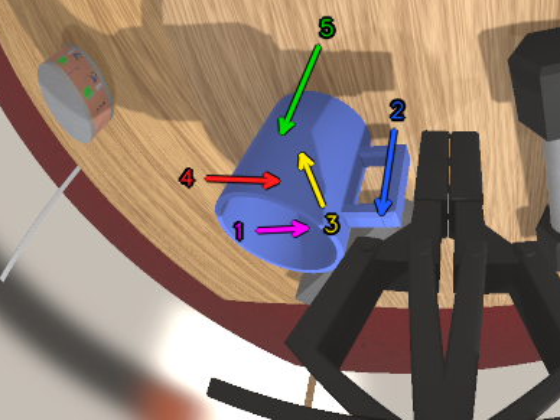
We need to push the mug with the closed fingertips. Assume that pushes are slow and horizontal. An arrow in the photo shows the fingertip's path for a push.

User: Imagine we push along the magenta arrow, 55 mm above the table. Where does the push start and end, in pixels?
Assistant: From [258, 230] to [305, 228]

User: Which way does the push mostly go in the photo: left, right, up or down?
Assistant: right

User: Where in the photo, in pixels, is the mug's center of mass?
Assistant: [312, 174]

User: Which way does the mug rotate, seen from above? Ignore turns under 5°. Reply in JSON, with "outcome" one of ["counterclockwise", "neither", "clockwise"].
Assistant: {"outcome": "counterclockwise"}
